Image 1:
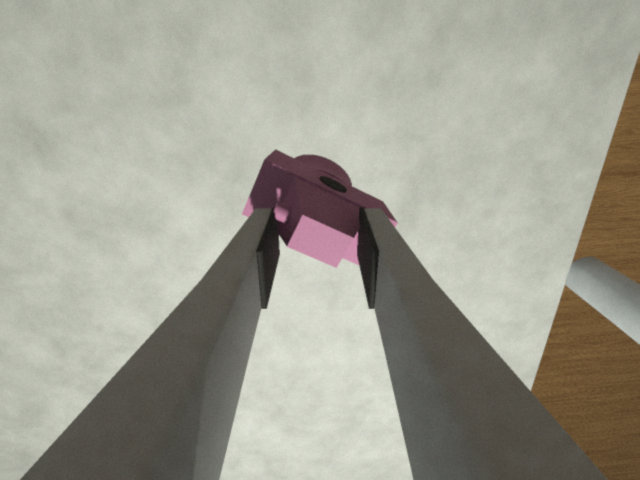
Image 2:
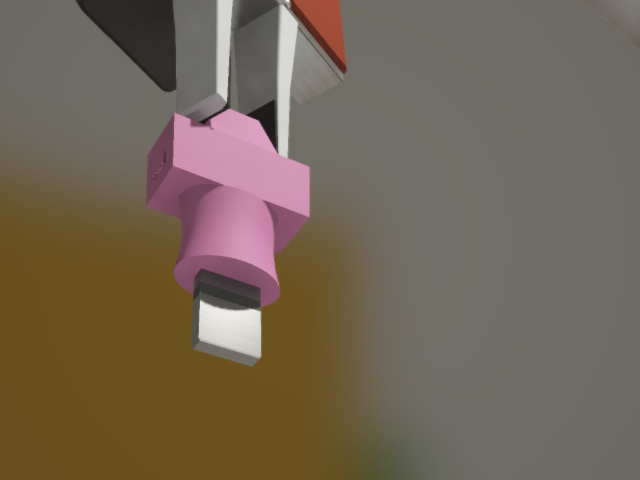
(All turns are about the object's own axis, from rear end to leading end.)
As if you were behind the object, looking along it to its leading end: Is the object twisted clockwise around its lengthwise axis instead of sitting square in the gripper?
yes

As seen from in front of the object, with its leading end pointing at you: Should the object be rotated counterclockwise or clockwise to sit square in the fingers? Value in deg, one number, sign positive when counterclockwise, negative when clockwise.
-26

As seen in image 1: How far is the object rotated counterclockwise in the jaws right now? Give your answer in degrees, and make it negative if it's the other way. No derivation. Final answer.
-26
